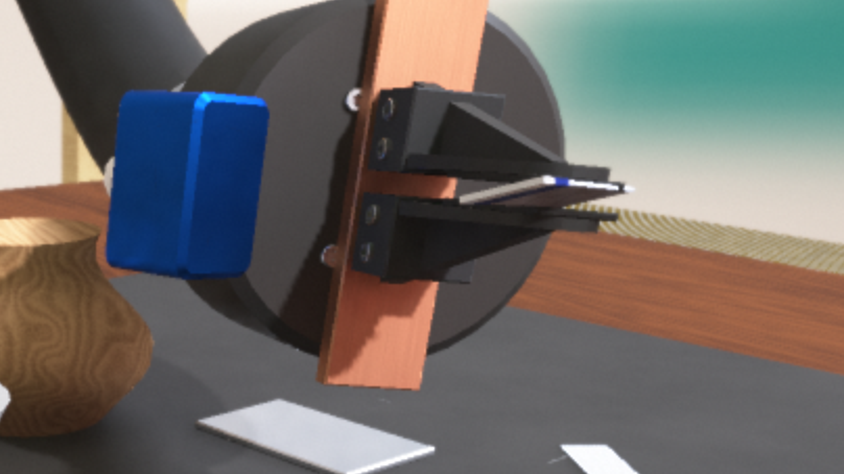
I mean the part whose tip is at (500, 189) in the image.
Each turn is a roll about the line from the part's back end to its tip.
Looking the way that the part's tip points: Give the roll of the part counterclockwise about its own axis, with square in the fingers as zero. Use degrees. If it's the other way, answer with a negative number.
-18
